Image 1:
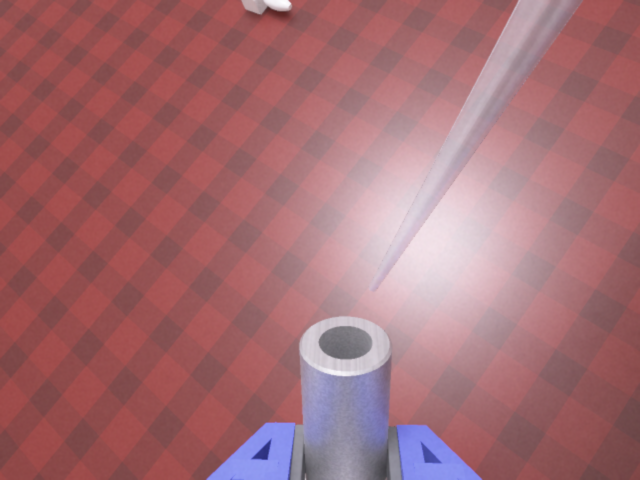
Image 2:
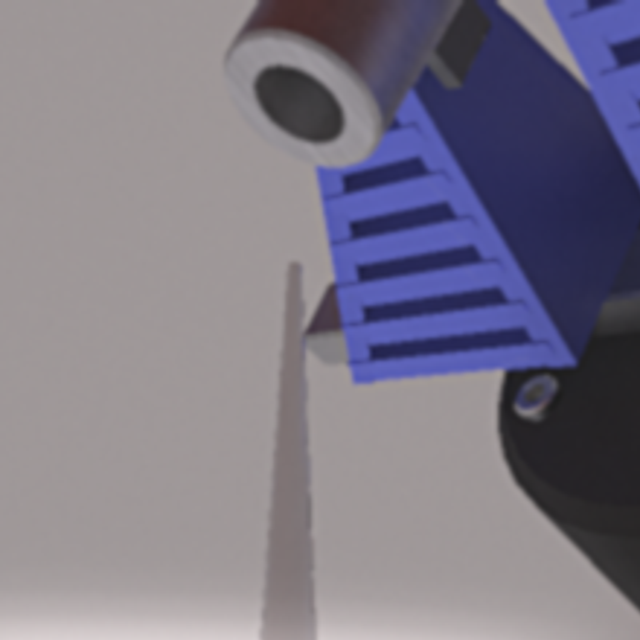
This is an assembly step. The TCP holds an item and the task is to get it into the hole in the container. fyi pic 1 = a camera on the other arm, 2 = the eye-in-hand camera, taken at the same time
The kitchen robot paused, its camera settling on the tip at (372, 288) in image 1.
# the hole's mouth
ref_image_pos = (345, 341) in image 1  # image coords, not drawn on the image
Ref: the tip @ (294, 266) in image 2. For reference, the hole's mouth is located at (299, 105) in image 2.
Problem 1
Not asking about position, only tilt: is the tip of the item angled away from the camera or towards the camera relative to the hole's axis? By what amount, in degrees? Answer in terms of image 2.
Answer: 11 degrees away

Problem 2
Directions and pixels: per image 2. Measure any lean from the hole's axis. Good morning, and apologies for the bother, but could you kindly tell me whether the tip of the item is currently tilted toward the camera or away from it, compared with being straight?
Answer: Away

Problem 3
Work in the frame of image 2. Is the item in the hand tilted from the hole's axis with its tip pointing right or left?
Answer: Left

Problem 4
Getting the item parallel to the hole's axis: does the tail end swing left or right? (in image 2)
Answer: Left
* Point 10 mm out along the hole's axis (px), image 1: (345, 282)
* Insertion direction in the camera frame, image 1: [0.02, 0.89, 0.45]
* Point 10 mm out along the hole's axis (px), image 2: (238, 205)
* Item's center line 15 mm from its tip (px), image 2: (291, 442)
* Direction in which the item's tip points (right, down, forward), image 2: [0.04, -0.93, 0.36]
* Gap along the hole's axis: 12.1 mm
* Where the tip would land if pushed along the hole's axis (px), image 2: (366, 142)
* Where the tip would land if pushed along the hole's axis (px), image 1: (370, 364)
